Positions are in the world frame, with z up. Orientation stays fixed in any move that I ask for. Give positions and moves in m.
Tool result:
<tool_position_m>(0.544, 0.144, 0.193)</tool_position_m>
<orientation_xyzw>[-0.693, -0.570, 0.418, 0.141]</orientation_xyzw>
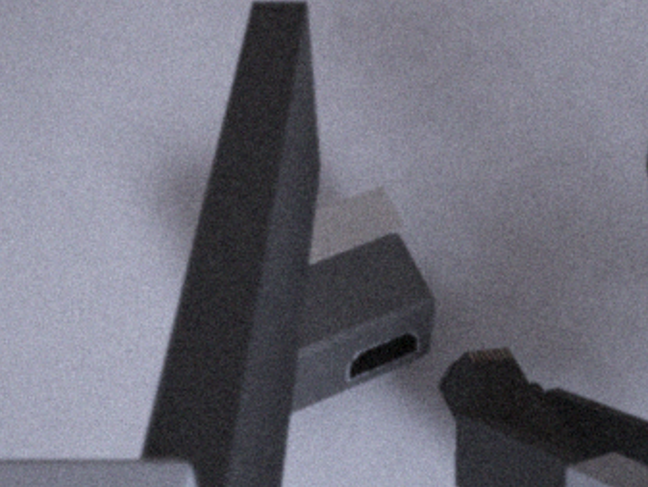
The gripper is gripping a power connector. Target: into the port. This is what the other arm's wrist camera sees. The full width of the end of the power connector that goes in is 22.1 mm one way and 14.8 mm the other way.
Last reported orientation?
[-0.693, -0.570, 0.418, 0.141]
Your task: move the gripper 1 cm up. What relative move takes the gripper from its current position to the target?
(0.000, 0.000, 0.010)
